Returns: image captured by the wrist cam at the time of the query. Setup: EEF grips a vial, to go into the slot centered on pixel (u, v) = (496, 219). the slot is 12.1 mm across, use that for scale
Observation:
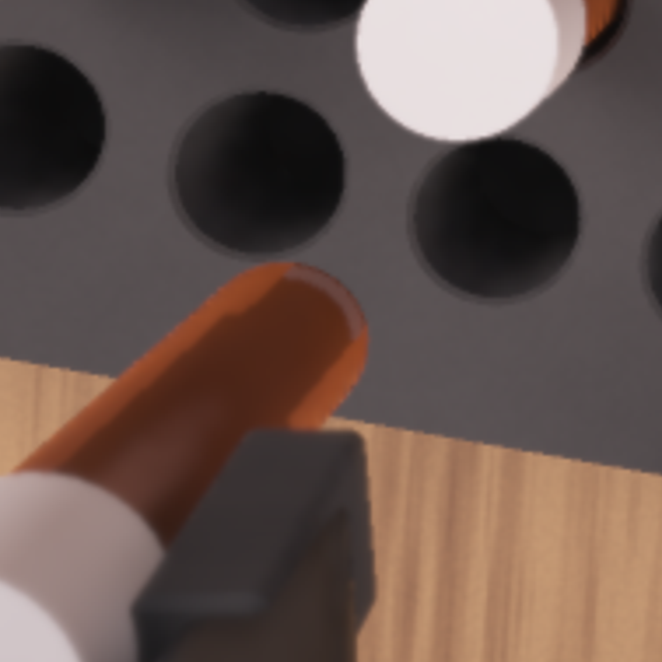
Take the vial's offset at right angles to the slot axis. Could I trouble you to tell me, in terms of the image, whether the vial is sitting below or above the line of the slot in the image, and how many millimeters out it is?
Below, 1 mm
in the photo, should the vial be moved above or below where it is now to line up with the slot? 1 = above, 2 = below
1
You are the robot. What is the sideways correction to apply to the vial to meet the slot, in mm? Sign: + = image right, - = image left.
+7 mm
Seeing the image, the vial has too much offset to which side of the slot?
The left
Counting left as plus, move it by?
-7 mm
